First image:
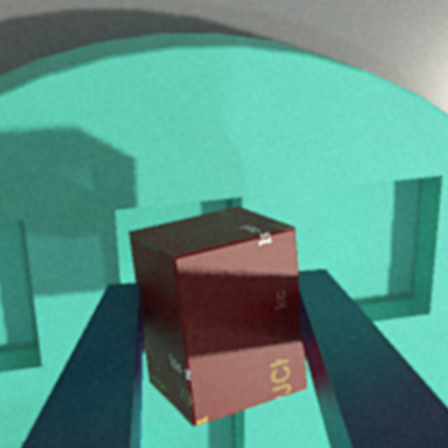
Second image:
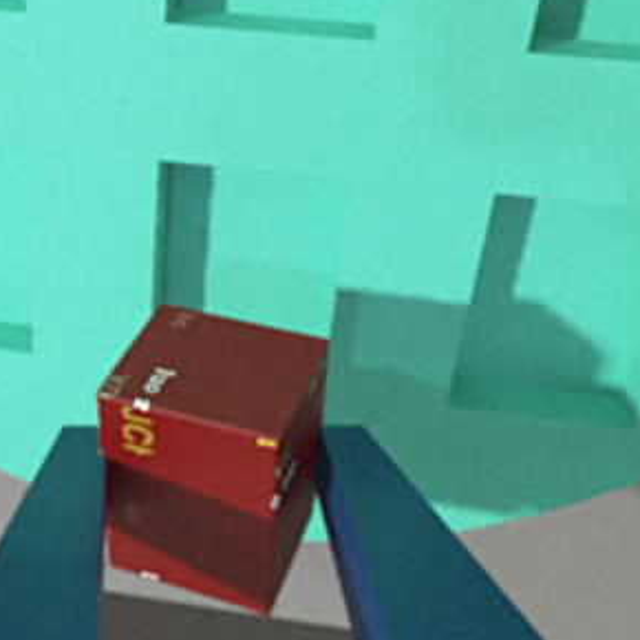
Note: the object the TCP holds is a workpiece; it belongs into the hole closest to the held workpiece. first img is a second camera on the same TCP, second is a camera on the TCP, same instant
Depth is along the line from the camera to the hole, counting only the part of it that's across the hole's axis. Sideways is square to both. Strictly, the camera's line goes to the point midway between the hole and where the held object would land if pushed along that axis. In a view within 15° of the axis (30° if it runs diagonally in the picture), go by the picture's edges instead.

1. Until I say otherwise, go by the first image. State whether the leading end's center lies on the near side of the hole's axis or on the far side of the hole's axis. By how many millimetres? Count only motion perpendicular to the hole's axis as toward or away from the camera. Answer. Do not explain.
9.1 mm to the near side

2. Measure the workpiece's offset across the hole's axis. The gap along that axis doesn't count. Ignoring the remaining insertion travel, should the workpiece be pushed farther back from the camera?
Yes.

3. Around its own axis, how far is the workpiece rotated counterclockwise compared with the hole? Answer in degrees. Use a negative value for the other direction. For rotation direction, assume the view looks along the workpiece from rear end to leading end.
2

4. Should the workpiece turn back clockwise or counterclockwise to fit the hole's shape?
clockwise

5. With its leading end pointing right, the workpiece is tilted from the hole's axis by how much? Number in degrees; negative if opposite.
-15

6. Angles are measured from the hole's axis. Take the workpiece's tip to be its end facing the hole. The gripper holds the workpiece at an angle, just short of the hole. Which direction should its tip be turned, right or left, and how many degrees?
Right, 15 degrees

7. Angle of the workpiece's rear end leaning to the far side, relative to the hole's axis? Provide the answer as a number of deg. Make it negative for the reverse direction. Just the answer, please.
-1

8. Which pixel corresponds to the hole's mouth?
(182, 278)

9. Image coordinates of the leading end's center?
(192, 293)

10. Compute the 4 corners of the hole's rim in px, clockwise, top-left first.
(115, 210), (242, 196), (243, 339), (126, 355)

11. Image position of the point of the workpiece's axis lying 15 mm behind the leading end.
(224, 314)

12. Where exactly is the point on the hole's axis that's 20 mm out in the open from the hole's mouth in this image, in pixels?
(200, 313)

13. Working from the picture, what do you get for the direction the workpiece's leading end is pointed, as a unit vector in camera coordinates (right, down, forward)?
[-0.39, -0.21, 0.90]

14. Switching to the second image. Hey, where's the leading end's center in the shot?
(241, 409)

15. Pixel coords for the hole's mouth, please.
(243, 280)

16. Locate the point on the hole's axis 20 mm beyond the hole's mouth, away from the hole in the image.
(231, 337)

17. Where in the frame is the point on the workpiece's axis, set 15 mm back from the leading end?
(207, 470)

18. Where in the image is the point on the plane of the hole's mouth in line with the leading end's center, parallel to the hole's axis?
(256, 326)

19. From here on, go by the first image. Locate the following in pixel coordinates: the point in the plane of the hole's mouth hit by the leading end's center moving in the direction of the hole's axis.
(169, 248)

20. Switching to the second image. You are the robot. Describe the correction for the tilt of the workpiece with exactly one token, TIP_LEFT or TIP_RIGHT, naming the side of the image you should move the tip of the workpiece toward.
TIP_LEFT

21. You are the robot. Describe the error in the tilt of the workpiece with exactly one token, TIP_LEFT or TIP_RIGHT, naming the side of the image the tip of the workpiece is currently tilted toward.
TIP_RIGHT

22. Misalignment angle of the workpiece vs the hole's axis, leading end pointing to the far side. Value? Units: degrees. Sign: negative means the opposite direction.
-8

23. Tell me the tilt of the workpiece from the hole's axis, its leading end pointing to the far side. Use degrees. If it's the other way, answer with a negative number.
-8
